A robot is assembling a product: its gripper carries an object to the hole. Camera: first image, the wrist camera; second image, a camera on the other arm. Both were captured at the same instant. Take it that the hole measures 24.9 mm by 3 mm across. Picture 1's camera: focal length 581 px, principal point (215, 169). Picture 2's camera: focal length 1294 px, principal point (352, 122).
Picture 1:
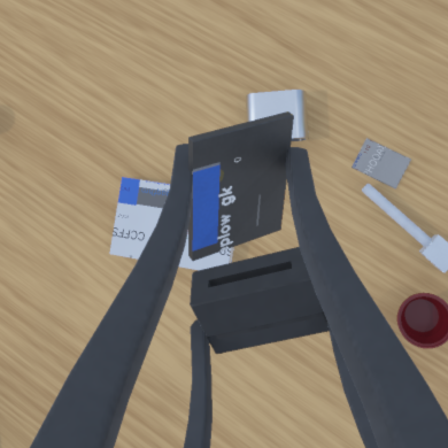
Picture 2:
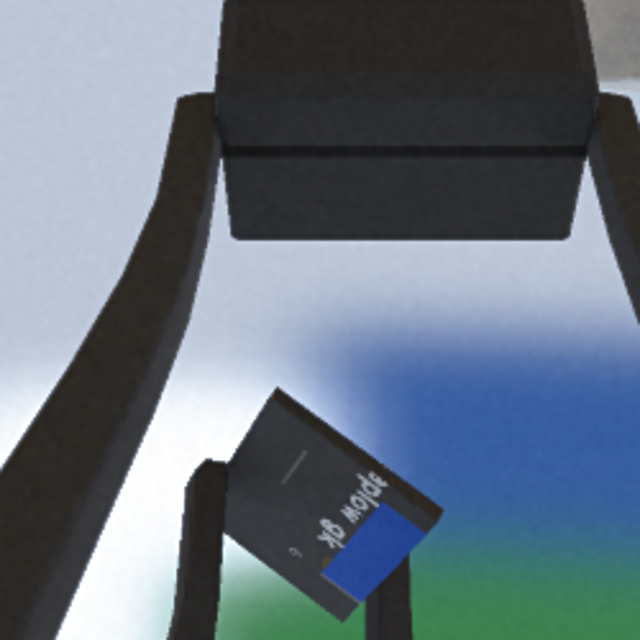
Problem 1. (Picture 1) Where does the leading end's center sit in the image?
(236, 243)
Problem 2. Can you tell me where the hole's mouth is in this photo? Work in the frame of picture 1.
(249, 274)
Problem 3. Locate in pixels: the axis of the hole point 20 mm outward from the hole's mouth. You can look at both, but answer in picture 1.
(227, 222)
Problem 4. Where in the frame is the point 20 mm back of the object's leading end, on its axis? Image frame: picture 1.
(240, 173)
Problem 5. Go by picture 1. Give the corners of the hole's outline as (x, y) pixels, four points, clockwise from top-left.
(208, 280), (291, 261), (292, 268), (208, 287)
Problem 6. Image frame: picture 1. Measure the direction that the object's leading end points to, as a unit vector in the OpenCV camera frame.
[-0.02, 0.82, 0.57]
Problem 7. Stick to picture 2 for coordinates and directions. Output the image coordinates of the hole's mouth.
(399, 190)
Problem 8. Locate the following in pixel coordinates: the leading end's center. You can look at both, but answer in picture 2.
(356, 453)
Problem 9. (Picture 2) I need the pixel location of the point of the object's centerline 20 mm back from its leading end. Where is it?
(301, 524)
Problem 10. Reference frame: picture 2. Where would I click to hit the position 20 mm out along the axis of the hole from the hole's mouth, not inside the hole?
(394, 295)
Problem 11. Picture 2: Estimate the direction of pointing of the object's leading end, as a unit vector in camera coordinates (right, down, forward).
[0.35, -0.63, -0.70]
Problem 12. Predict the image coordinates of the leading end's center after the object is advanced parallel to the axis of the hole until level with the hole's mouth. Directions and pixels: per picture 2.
(357, 324)
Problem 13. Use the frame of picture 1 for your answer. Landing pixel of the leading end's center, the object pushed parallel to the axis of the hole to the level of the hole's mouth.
(267, 317)
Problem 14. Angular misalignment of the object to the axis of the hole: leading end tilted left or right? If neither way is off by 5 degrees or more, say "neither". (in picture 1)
Left
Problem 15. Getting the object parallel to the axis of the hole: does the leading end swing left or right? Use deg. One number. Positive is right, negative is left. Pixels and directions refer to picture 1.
20
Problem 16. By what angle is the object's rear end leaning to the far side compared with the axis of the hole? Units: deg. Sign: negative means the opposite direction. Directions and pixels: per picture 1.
-6
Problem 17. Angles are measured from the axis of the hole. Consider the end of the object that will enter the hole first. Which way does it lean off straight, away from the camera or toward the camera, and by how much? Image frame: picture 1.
Away from the camera, 6°
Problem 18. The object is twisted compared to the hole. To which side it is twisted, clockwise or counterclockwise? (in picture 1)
Counterclockwise
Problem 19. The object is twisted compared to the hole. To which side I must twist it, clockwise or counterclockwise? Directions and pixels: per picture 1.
Clockwise
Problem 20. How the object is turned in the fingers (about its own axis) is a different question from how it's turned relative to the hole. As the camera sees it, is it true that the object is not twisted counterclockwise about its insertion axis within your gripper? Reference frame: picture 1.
No
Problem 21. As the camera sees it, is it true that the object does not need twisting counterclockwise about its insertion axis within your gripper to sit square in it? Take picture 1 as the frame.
Yes
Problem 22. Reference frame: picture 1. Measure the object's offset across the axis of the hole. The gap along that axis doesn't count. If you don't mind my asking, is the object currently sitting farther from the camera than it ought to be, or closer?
closer
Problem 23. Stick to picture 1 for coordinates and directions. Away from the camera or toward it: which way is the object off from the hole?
toward
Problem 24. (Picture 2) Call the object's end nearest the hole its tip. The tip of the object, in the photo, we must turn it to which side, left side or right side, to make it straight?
left
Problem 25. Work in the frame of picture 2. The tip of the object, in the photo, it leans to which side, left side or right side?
right
